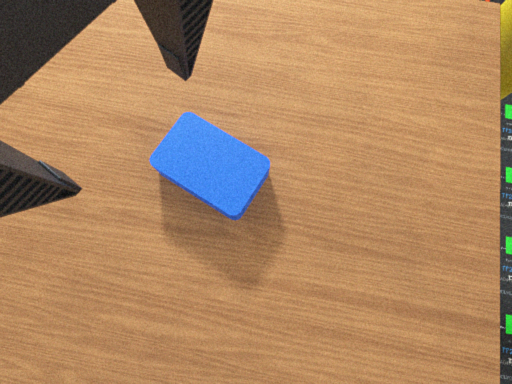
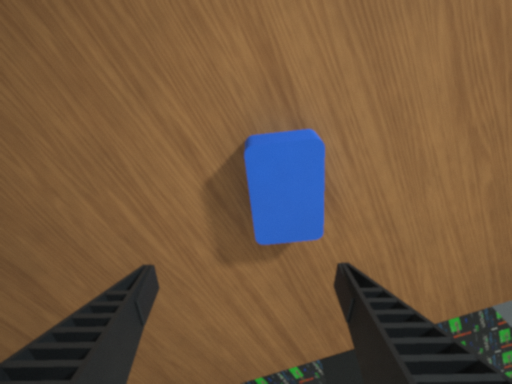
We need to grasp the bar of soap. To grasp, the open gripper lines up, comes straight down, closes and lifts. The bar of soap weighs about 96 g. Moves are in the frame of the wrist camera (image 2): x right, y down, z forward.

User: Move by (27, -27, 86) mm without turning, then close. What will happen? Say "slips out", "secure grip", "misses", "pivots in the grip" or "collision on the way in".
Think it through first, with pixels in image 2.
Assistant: Open fingertips: (236, 202) and (336, 201)
Their height above the table: 30 mm
Way in: clear.
Between the pads: nothing. They close 4 mm short of it.
Answer: misses
